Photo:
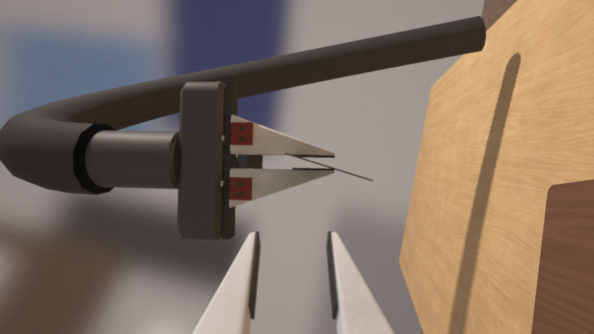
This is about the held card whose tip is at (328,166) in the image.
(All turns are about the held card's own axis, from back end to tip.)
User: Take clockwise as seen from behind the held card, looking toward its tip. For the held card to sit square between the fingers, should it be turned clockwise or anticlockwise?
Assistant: Clockwise

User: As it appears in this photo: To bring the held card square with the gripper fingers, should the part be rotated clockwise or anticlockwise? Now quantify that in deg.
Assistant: 16.4 degrees anticlockwise
